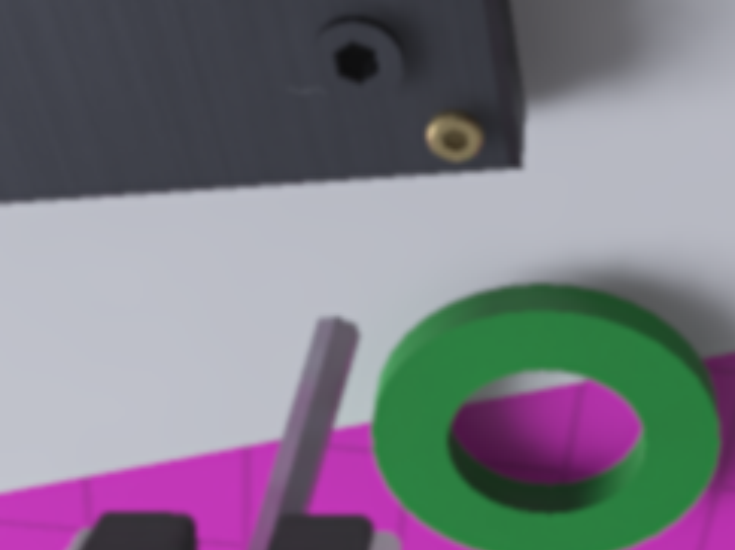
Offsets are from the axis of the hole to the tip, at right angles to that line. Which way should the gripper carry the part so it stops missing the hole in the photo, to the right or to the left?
It should carry it to the left.

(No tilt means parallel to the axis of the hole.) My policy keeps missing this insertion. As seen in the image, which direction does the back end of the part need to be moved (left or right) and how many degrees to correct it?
Right, 6.6 degrees

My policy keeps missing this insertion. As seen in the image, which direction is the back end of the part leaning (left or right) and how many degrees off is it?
Left, 6.6 degrees

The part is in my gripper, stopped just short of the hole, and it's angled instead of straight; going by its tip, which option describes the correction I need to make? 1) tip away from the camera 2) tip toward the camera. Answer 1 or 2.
1

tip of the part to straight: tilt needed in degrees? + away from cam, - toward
+24.2°

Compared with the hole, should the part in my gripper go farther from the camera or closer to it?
It should go closer to the camera.
